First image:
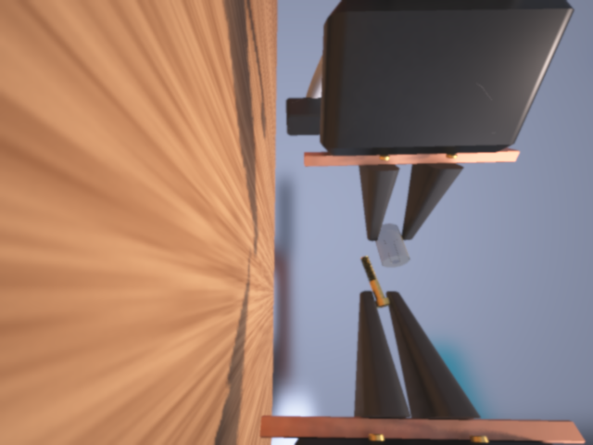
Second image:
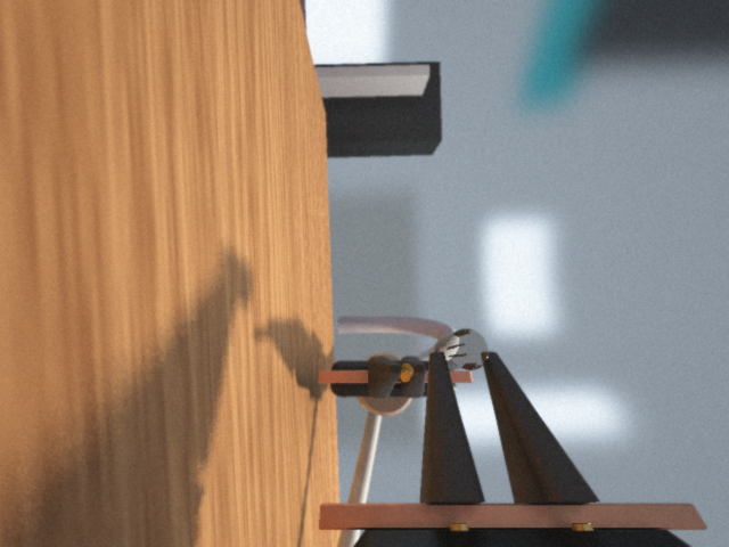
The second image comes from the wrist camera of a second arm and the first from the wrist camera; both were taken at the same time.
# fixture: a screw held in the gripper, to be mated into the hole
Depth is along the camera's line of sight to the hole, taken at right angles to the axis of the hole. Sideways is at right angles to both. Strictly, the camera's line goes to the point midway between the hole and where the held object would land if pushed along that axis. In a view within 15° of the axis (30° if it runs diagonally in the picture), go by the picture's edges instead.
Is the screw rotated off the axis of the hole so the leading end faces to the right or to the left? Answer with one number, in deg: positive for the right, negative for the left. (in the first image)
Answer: -7

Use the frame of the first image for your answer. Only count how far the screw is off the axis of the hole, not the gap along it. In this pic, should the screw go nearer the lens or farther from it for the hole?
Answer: Farther

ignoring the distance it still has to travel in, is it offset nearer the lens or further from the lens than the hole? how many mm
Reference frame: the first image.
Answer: nearer the lens, 20.0 mm

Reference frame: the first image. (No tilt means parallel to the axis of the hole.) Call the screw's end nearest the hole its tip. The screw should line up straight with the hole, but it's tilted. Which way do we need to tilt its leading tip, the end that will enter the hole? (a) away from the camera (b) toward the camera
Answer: a

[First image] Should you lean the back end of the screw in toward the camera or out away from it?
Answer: toward
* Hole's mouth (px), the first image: (395, 261)
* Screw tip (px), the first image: (364, 257)
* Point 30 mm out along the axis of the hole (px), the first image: (412, 311)
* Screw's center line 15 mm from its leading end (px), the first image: (374, 282)
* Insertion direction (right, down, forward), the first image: [-0.03, -0.80, 0.60]
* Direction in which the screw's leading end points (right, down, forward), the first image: [-0.21, -0.84, 0.51]
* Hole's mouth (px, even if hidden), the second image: (451, 351)
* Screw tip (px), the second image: (405, 377)
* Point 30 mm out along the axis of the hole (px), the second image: (436, 354)
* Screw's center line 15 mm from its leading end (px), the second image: (406, 373)
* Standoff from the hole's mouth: 2.4 mm
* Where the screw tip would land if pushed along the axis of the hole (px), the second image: (406, 377)
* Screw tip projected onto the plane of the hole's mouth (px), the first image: (363, 253)
